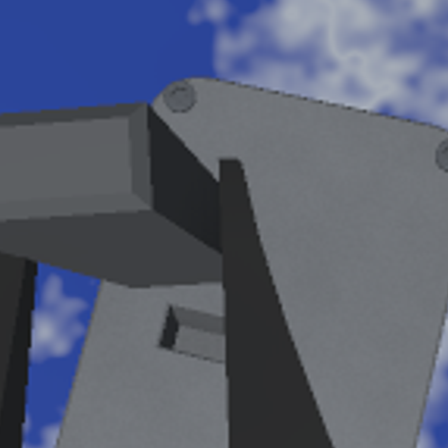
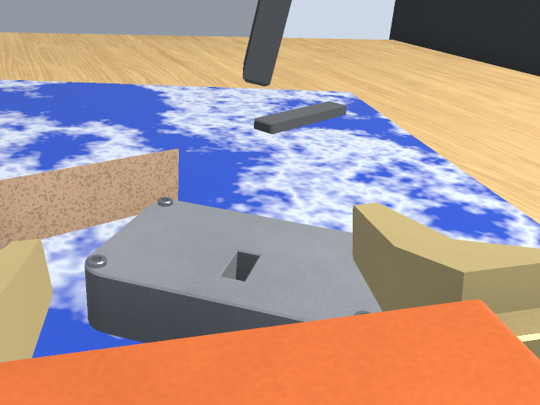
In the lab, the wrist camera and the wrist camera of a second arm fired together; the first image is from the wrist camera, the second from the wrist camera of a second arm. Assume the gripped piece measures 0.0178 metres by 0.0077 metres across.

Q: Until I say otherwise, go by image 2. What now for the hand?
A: Tilt the gripped piece's top 10 degrees left and 3 degrees away from the camera, pivoting on its tip. Turn it 17 degrees clockwise, as seen from its top. Shift the gripped piece 1.6 mm toward the camera. Then push it straight in.
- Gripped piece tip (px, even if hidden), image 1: (195, 257)
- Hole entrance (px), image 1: (212, 335)
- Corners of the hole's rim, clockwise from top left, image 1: (169, 303), (266, 326), (255, 368), (158, 345)
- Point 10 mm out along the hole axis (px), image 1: (208, 325)
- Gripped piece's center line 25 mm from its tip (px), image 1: (170, 243)
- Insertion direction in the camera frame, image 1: [0.10, 0.21, 0.97]
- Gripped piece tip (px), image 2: (255, 77)
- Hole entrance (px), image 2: (240, 264)
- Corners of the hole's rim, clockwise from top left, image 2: (237, 249), (259, 254), (244, 280), (220, 275)
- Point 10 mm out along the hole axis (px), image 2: (242, 237)
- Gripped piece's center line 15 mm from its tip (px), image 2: (268, 25)
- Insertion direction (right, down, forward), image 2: [-0.08, 0.91, 0.40]
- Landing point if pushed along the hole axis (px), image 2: (242, 262)
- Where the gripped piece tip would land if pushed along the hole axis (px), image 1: (221, 338)
